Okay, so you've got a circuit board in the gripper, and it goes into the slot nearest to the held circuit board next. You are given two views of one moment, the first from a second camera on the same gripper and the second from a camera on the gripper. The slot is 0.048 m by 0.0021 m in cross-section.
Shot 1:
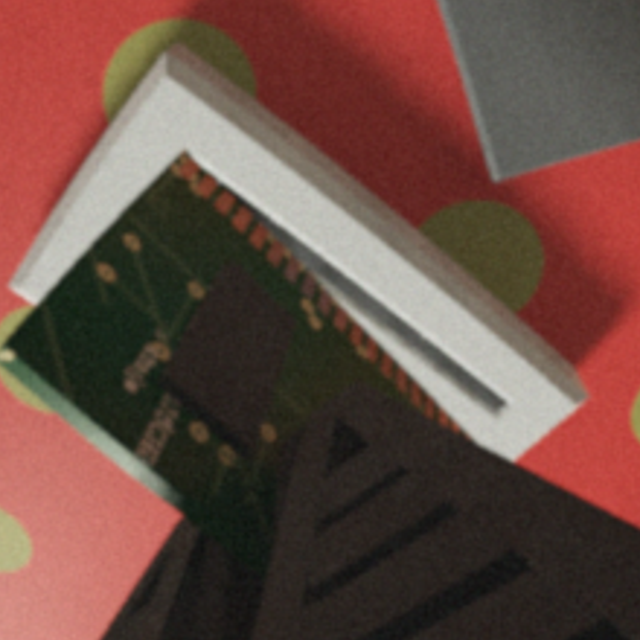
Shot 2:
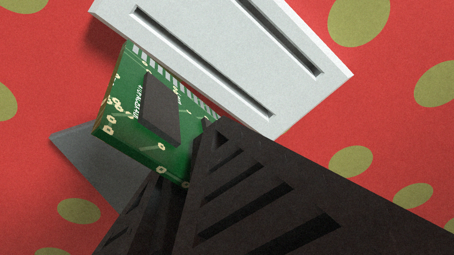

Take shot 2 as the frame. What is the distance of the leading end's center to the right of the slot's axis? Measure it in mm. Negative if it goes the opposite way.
-0.4

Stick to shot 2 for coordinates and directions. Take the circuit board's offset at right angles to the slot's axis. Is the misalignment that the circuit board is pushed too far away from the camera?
Yes

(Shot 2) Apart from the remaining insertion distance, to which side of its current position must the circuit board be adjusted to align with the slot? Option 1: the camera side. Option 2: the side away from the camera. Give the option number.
1

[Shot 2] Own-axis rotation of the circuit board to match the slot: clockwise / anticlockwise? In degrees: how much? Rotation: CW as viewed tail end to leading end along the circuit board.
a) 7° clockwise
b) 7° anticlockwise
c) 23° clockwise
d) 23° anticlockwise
b

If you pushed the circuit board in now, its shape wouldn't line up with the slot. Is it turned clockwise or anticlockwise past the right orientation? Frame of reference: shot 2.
It's turned clockwise past it.

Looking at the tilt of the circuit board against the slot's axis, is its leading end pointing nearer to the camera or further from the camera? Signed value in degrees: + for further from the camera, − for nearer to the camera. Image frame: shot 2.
1

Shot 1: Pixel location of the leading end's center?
(369, 342)

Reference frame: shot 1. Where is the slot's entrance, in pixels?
(358, 296)

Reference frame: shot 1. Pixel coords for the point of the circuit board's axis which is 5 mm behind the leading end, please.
(364, 373)

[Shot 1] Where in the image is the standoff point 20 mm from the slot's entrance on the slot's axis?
(365, 401)

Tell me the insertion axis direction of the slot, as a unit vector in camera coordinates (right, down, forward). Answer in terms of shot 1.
[-0.05, -0.58, 0.81]

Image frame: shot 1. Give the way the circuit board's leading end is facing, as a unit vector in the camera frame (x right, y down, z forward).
[0.08, -0.60, 0.80]

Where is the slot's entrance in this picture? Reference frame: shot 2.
(211, 71)

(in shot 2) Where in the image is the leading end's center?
(209, 111)

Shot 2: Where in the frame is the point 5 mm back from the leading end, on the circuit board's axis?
(212, 122)

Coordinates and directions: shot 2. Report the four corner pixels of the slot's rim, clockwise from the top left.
(136, 7), (273, 115), (268, 119), (132, 14)

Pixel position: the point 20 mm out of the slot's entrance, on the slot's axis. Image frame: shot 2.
(211, 110)

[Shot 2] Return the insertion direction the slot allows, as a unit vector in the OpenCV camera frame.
[-0.05, -0.58, 0.81]

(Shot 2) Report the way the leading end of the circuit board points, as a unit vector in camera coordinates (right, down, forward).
[-0.18, -0.56, 0.81]

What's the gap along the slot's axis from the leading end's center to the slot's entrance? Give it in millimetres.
15.2 mm

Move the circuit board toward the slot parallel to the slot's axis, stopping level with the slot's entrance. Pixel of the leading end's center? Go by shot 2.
(210, 81)

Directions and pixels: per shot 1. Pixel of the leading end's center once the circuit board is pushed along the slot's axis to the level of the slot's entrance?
(363, 270)
